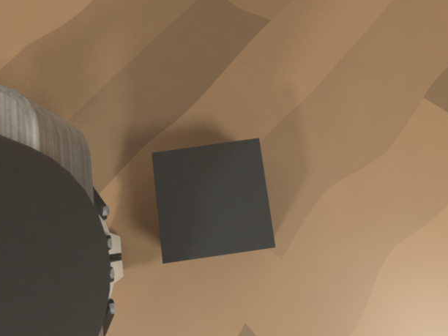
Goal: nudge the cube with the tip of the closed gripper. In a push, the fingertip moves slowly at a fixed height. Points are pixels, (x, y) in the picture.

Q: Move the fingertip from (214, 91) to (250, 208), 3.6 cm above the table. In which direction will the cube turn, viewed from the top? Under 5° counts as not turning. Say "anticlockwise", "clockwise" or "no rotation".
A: clockwise

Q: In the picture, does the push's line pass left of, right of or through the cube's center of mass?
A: Right of it

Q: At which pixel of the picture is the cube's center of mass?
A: (216, 203)

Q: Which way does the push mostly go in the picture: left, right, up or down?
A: down
